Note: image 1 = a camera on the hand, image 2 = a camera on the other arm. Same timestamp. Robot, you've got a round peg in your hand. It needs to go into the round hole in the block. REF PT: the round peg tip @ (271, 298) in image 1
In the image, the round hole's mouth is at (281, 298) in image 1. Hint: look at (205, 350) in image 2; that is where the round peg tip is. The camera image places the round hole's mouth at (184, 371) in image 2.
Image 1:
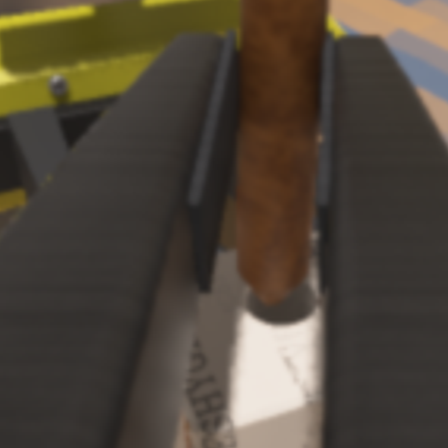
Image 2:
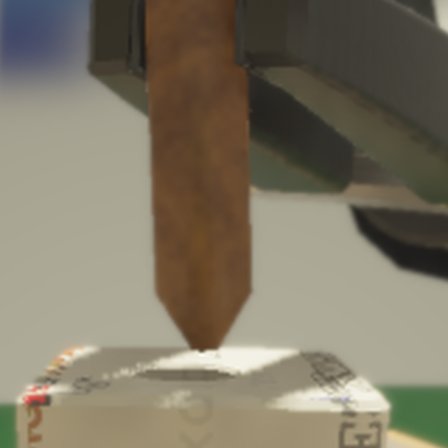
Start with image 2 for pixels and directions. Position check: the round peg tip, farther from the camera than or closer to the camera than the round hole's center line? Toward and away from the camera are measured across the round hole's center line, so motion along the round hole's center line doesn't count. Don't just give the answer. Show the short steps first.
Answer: Image 2: tip at (205, 350), round hole at (184, 371)
Image 1: tip at (271, 298), round hole at (281, 298)
Let g be the gap along the axis, d the offset away from image 2's camera, and s the offset to the right in image 2
s ≈ 2.4 mm
In image 2 it looks 2.6 mm out along the axis: 0.99 g + 0.16 d = 2.6
In image 1 it looks 0.0 mm out along the axis: 0.73 g - 0.65 d - 0.24 s = 0.0
Solving: g = 2.3 mm, d = 1.7 mm
Answer: farther

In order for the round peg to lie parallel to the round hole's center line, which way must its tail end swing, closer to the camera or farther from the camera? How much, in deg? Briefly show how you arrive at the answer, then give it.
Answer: If it were straight, the round peg would be seen about 82° from end-on
It's seen about 83° from end-on
Its tail end leans 83 - 82 = 1° farther from the camera, so its tip points closer to the camera
Answer: 1 degree closer

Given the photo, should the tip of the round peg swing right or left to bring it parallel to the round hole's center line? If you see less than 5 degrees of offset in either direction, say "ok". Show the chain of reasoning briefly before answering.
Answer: Tip at (205, 350)
30 mm back along its center line: (198, 102)
If it were straight, that would be at (210, 101)
The difference has a component of 12.3 px left
At about 8.66 px/mm, that's 12.3 / 8.66 = 1.4 mm
Its tail end leans asin(1.4 / 30) = 3° that way, so its tip points right
Answer: ok

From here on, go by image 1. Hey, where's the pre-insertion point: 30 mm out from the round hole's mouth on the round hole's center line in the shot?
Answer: (279, 150)

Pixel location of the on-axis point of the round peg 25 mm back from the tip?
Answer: (277, 174)

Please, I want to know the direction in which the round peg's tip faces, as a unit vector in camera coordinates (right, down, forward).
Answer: [-0.07, 0.77, 0.63]

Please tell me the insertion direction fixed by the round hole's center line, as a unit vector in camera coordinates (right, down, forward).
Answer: [-0.02, 0.77, 0.63]

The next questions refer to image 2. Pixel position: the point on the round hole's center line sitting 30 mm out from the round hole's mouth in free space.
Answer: (189, 118)

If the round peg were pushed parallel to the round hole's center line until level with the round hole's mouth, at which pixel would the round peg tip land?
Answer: (205, 369)

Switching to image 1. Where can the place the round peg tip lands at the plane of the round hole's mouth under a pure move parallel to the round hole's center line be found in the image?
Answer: (271, 308)

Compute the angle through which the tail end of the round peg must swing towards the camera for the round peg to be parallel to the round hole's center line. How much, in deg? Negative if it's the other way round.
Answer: 0
